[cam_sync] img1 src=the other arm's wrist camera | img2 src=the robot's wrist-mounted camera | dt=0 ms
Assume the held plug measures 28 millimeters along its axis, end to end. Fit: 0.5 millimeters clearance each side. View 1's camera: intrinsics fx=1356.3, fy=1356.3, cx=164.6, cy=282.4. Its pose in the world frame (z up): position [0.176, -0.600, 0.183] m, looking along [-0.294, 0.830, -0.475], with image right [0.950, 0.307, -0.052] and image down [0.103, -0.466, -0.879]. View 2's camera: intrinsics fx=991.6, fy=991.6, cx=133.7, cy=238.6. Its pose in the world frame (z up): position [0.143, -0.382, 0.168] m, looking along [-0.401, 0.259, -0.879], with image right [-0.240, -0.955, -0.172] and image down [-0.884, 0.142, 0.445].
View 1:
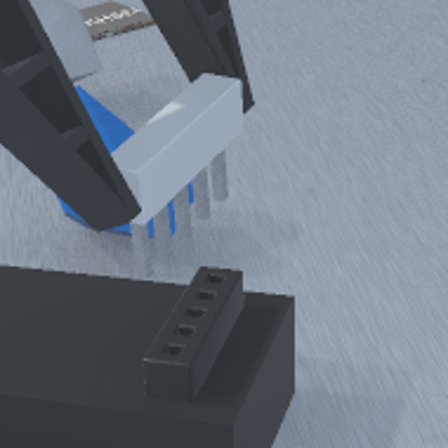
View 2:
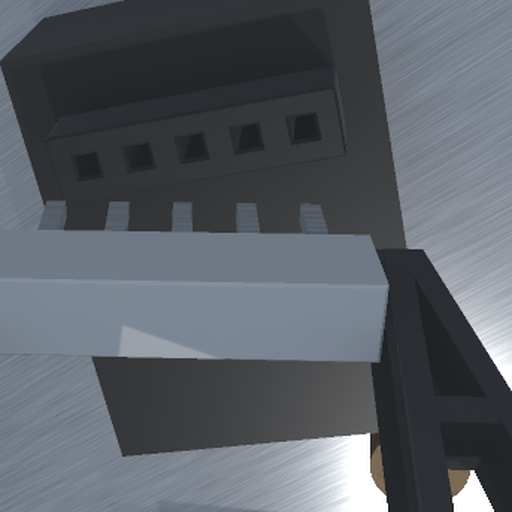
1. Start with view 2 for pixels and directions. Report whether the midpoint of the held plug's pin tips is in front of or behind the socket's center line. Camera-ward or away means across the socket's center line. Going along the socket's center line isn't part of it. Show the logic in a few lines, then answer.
View 2: leading end at x=182, y=211, socket at x=191, y=147
View 1: leading end at x=184, y=235, socket at x=195, y=311
Let g be the gap along the axis, d the offset away from view 2's camera, and s the offset to the right in view 2
s ≈ 1.4 mm
In view 2 it looks 7.9 mm out along the axis: 0.38 g + 0.92 d - 0.01 s = 7.9
In view 1 it looks 16.3 mm out along the axis: 0.87 g + 0.36 d - 0.34 s = 16.3
Solving: g = 19.0 mm, d = 0.8 mm
=> Behind
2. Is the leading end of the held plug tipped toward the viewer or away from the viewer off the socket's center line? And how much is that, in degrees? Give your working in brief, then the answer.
Leading end at x=182, y=211
20 mm back along its center line: x=181, y=285
If it were straight, that would be at x=158, y=288
The difference has a component of 8.8 px toward the viewer
At about 7.93 px/mm, that's 8.8 / 7.93 = 1.1 mm
Its back end leans asin(1.1 / 20) = 3° that way, so its leading end points away from the viewer
=> Away, 3 degrees
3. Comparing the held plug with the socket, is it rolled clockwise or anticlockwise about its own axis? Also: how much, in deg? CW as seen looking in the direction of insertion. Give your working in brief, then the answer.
Across its leading end, its midline runs from x=47, y=209 to x=319, y=213
Matched to the socket, that would run from x=52, y=238 to x=317, y=182
So it's rolled about 14° clockwise
=> Clockwise, 14 degrees
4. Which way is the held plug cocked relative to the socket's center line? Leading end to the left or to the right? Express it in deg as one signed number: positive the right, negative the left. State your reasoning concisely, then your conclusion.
Leading end at x=182, y=211
20 mm back along its center line: x=181, y=285
If it were straight, that would be at x=158, y=288
The difference has a component of 20.5 px to the right
At about 9.2 px/mm, that's 20.5 / 9.2 = 2.2 mm
Its back end leans asin(2.2 / 20) = 6° that way, so its leading end points to the left
=> -6
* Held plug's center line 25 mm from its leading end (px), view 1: x=173, y=132
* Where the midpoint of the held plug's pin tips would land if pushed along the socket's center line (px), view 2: x=199, y=155
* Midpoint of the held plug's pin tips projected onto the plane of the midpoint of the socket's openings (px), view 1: x=188, y=313
